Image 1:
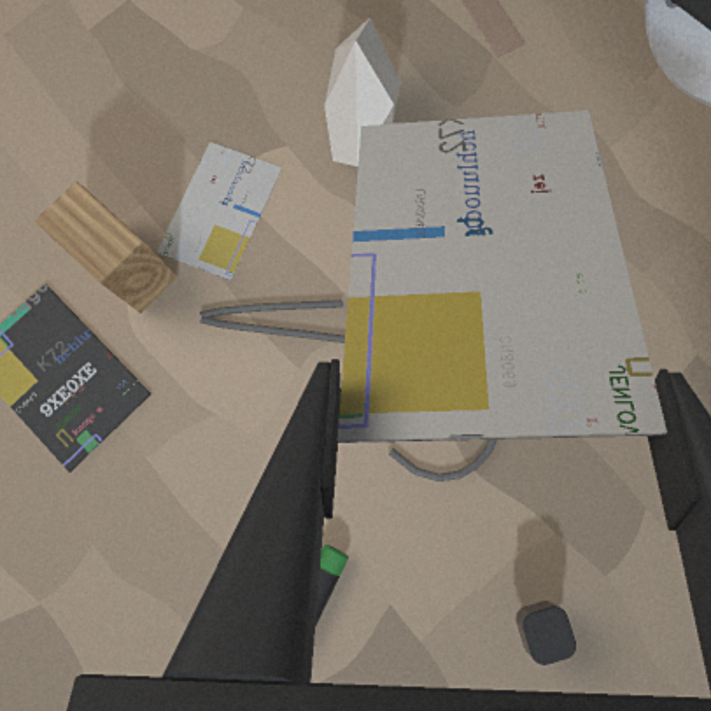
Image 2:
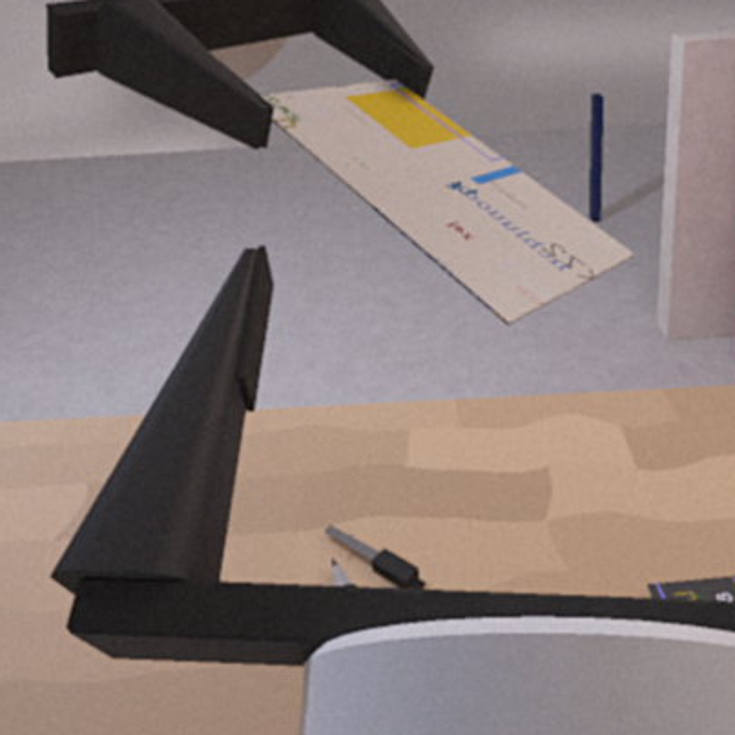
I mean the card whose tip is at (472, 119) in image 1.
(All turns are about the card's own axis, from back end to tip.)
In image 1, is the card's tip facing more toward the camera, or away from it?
Away

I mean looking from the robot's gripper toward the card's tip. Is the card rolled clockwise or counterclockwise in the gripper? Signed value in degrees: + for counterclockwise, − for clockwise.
7

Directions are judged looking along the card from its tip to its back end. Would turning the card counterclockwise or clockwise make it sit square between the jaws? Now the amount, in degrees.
Counterclockwise, 7 degrees

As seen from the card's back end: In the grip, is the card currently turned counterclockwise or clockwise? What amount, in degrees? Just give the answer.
Counterclockwise, 7 degrees

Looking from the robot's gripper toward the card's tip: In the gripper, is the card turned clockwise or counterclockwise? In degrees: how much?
Counterclockwise, 7 degrees
